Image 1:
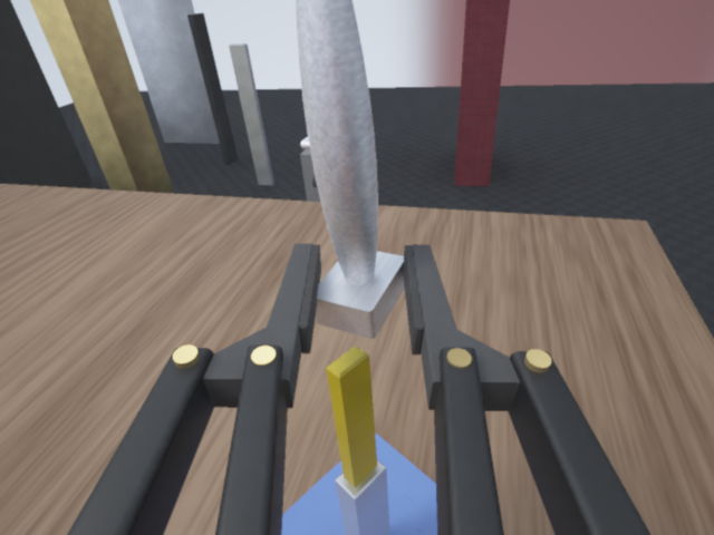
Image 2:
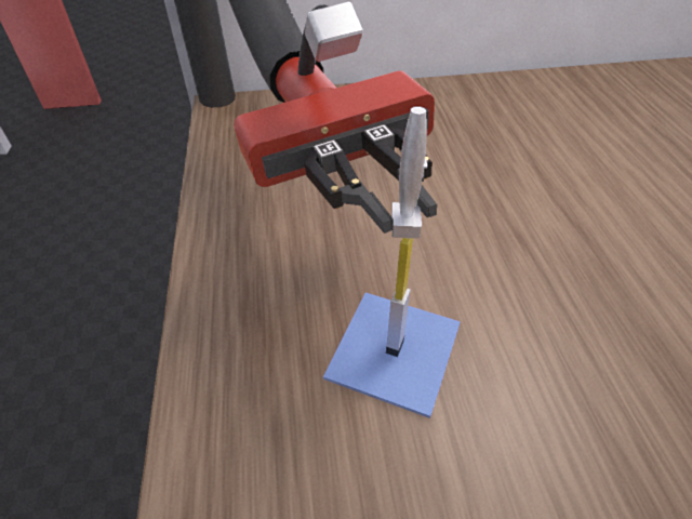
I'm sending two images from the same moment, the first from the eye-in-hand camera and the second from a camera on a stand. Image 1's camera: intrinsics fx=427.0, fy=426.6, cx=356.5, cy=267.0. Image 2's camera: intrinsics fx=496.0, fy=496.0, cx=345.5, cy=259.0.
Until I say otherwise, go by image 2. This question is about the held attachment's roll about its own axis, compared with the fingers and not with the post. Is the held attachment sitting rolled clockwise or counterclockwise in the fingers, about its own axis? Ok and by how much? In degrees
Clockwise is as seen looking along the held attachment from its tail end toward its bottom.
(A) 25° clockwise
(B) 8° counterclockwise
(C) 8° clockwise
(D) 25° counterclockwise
A

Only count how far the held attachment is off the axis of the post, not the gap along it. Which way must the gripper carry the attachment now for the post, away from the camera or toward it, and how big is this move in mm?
Away from the camera, 8 mm.

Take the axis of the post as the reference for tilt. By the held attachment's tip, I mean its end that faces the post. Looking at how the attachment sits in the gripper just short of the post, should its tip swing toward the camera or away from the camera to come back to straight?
Its tip should swing 3° away from the camera.

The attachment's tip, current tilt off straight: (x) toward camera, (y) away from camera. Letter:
x

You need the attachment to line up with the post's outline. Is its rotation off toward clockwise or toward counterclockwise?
It's off toward counterclockwise.

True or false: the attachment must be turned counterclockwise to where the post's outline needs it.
False

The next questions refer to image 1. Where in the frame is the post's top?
[347, 359]

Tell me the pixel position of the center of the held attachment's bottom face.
[363, 303]

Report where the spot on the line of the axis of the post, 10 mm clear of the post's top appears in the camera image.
[344, 335]

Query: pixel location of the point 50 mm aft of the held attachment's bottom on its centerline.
[340, 131]

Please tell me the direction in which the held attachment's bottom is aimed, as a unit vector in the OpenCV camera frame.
[0.11, 0.79, 0.60]

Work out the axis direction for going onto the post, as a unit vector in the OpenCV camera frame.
[0.07, 0.82, 0.57]

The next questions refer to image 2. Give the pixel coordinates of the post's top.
[407, 237]

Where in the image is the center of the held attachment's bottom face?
[405, 226]

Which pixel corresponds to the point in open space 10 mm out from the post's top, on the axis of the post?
[408, 226]

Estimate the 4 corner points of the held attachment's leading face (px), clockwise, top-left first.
[391, 214], [418, 215], [420, 238], [391, 237]

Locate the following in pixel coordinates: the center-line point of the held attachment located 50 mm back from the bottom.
[412, 159]

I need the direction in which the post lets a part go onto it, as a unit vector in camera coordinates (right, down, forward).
[0.01, 0.69, 0.72]

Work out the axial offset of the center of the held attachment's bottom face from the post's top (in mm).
17 mm

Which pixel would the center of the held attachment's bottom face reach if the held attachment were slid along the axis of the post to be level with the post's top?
[403, 244]

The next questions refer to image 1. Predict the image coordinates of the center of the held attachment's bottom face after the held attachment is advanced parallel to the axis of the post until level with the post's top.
[366, 345]

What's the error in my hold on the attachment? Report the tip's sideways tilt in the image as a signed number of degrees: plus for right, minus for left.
2°

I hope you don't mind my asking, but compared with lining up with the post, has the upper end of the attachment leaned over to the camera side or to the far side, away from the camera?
Camera side
